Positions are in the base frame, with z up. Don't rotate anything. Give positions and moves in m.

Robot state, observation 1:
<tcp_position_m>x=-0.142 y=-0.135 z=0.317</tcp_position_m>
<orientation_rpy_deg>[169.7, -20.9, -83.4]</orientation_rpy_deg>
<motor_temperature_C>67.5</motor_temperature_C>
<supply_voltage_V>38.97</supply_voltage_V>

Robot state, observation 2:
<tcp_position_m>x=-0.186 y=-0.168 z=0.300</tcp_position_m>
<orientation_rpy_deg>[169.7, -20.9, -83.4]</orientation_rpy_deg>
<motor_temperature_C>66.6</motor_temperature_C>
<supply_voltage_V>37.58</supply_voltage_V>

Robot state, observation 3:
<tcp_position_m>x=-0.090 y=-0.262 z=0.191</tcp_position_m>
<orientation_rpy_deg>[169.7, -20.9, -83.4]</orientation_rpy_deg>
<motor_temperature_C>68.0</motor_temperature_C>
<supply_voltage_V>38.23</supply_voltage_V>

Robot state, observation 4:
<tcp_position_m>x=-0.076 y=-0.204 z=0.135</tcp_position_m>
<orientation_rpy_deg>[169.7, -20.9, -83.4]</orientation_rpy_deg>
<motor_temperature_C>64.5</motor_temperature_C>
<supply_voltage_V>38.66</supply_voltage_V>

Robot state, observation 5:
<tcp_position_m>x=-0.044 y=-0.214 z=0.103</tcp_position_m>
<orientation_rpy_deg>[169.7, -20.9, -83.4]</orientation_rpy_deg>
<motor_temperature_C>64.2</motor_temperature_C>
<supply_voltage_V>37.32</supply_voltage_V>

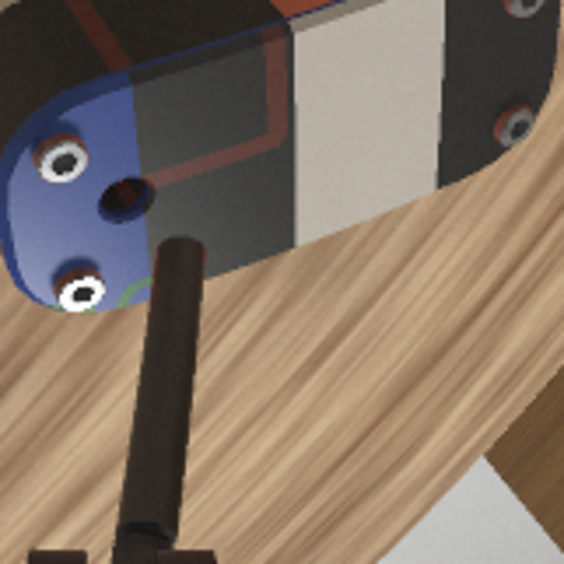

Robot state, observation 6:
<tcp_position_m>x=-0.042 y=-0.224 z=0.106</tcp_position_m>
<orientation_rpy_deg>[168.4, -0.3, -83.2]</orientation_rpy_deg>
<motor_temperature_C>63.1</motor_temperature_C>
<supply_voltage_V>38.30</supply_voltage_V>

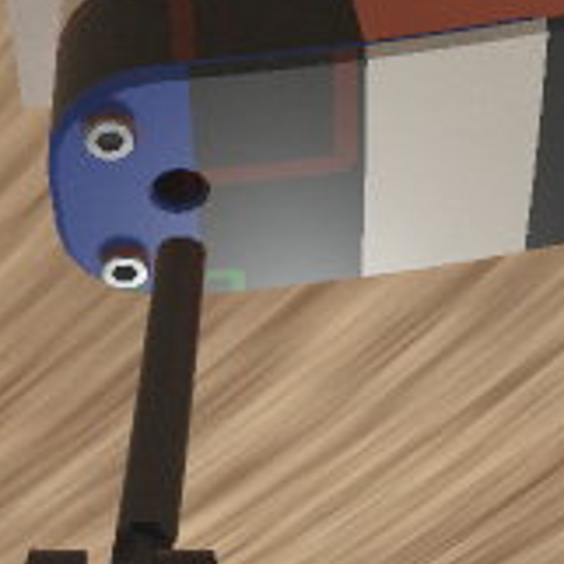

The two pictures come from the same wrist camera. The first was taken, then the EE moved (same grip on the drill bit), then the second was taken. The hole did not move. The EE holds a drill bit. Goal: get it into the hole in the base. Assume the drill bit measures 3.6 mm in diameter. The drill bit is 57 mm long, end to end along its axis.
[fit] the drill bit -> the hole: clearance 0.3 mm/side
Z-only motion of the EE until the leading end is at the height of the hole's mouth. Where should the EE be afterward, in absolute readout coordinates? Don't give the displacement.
x=-0.042 y=-0.224 z=0.094
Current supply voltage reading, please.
38.30 V
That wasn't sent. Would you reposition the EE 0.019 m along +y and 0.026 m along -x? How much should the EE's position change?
x=-0.026 y=0.019 z=0.000
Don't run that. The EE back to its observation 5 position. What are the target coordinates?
x=-0.044 y=-0.214 z=0.103
